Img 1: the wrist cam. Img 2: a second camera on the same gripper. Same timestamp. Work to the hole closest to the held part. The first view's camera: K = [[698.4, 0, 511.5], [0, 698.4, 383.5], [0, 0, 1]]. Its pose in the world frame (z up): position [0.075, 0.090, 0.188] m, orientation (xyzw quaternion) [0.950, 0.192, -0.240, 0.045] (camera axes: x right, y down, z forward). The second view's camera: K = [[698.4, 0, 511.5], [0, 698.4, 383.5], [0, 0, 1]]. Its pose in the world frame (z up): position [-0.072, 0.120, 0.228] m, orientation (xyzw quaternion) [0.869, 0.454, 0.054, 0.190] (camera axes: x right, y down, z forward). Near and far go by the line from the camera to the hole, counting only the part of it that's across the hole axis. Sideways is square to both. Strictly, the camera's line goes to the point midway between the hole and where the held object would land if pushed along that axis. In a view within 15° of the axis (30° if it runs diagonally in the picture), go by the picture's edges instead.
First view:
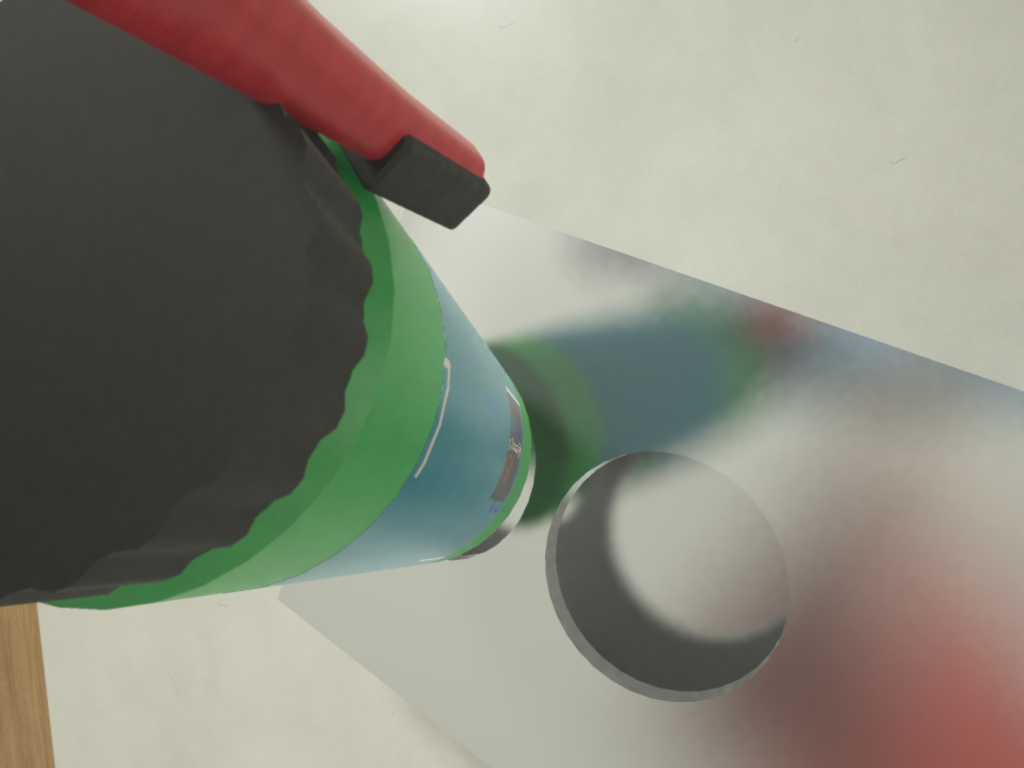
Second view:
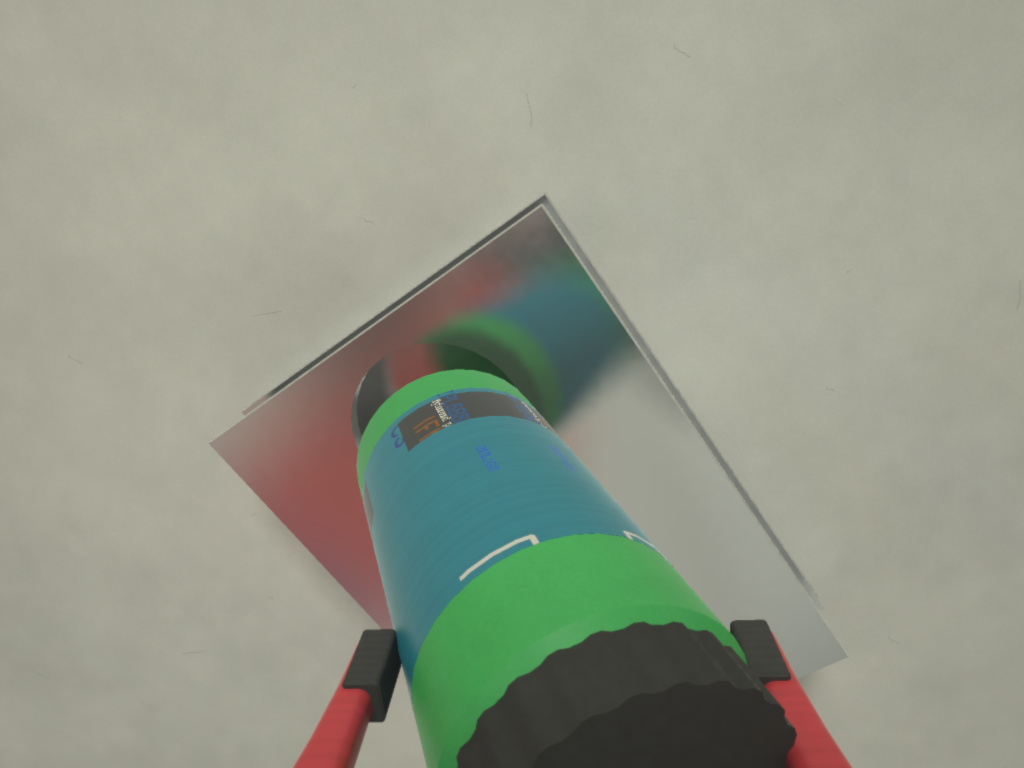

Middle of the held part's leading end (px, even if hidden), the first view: (420, 447)
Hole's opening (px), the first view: (441, 454)
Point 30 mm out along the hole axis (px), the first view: (368, 465)
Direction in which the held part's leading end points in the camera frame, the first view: [0.15, 0.21, 0.97]
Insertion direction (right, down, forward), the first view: [0.47, 0.01, 0.88]
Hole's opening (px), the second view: (439, 427)
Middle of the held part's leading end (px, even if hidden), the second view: (451, 455)
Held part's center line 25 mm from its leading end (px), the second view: (473, 498)
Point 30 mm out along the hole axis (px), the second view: (420, 475)
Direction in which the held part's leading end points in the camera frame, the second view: [-0.31, -0.36, 0.88]
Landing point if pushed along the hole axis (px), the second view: (460, 429)
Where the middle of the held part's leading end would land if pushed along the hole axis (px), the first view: (459, 442)
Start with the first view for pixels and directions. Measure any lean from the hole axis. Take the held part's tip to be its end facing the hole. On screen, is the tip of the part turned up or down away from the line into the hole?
down
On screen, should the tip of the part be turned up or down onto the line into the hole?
up
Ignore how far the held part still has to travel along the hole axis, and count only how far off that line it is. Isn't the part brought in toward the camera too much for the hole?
Yes
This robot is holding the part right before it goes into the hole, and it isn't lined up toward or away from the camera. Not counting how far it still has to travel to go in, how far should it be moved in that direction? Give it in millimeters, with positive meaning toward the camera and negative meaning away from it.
-6.3 mm
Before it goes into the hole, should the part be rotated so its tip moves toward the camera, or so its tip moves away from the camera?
It should be rotated so its tip moves toward the camera.
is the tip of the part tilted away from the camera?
yes
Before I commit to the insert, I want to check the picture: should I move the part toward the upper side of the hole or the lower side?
Move it toward the lower side in the picture.
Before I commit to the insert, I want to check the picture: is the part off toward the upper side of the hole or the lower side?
It's off toward the upper side in the picture.
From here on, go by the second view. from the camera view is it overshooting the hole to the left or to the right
to the right
